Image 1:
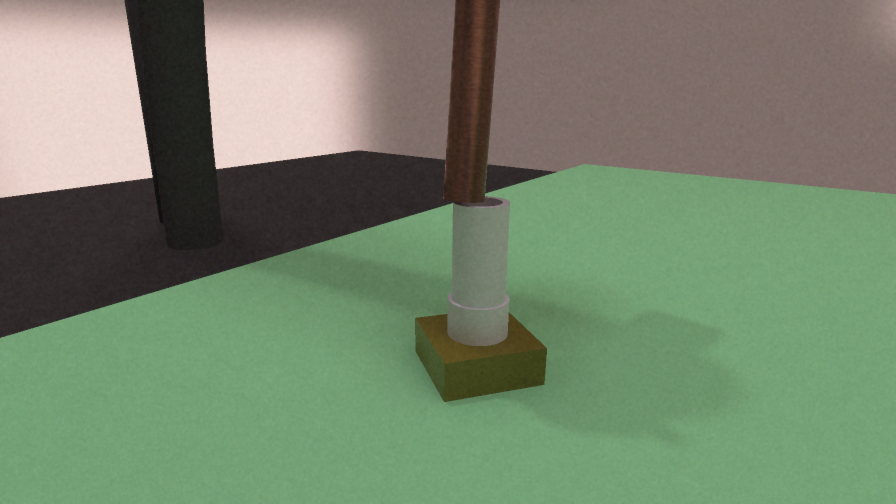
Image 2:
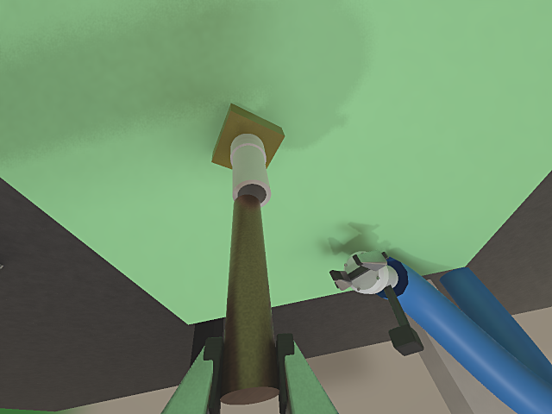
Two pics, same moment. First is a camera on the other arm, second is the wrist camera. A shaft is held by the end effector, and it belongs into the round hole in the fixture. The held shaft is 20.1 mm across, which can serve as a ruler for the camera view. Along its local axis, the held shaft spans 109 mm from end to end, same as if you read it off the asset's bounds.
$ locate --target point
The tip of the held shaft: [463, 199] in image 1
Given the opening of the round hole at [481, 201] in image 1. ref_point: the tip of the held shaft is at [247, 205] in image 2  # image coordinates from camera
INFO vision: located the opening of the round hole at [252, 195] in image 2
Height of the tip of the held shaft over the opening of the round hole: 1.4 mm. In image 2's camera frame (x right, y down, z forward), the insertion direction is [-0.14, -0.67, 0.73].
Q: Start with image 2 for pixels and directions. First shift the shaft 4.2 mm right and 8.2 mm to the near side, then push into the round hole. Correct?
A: No. Swing the shaft's rear end 6° to the far side, pivoting on its tip. Then make that move, and guide it straight in.
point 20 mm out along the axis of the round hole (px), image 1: [482, 160]
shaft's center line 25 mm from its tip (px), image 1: [467, 147]
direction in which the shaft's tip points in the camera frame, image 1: [-0.06, 0.97, 0.23]
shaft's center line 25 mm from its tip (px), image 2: [247, 228]
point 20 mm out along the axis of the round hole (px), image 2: [253, 214]
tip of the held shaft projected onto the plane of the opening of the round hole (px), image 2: [246, 204]
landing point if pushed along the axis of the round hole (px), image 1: [463, 202]
